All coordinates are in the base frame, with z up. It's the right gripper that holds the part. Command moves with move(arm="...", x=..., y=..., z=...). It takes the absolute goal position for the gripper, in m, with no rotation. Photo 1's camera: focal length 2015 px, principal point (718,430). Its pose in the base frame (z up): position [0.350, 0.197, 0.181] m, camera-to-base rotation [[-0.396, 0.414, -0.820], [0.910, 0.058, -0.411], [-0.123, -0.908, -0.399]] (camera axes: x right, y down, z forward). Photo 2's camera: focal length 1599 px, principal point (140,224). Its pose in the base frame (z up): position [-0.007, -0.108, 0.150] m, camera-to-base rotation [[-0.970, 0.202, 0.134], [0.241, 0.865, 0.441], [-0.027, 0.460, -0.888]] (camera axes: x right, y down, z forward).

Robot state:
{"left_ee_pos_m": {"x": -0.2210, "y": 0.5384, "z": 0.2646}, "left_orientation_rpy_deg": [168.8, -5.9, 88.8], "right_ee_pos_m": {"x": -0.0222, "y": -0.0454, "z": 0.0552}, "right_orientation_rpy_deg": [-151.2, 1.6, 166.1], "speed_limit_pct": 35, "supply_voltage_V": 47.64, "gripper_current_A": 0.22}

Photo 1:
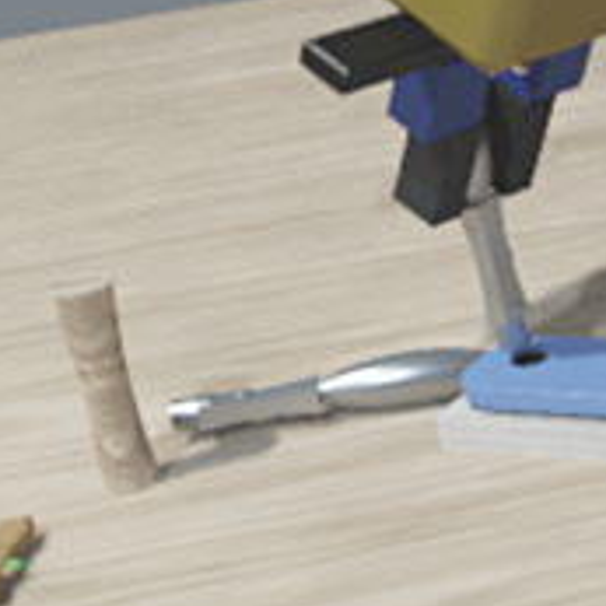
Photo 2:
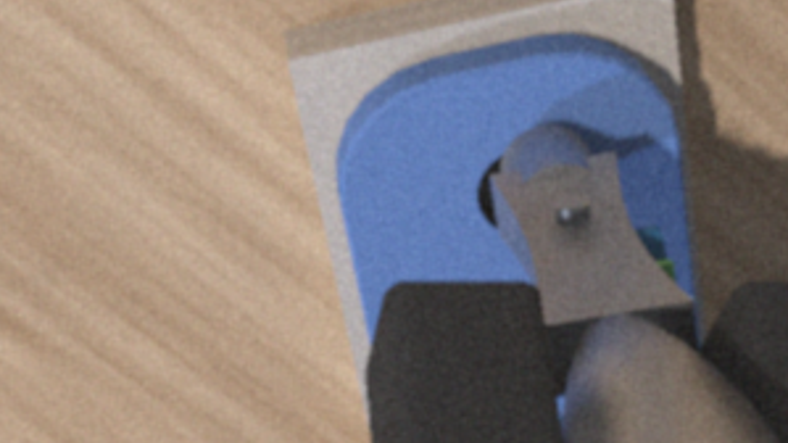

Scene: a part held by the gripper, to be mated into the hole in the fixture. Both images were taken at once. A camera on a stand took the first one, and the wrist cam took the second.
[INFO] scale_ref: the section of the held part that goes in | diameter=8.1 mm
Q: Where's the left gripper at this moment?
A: {"x": -0.2210, "y": 0.5384, "z": 0.2646}
